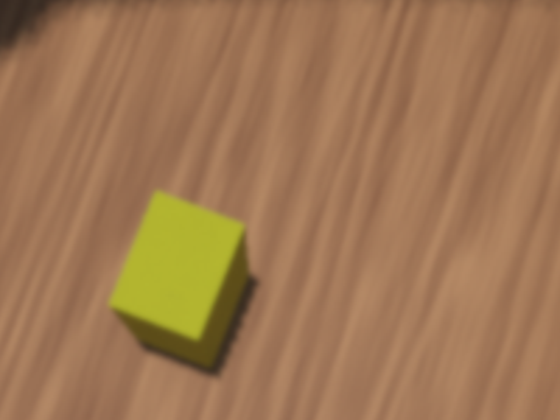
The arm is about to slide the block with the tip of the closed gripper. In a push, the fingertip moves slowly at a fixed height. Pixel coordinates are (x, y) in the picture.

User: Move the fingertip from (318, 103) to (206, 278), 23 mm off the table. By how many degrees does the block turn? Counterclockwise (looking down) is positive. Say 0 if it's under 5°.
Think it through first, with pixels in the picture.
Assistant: In the picture, it goes mostly down.
The center of mass is at (185, 286). Projected to the push's height, it's at (183, 280).
The push's line passes right of the center of mass.
Pushing down, right of the center of mass, turns it clockwise.
Answer: -43
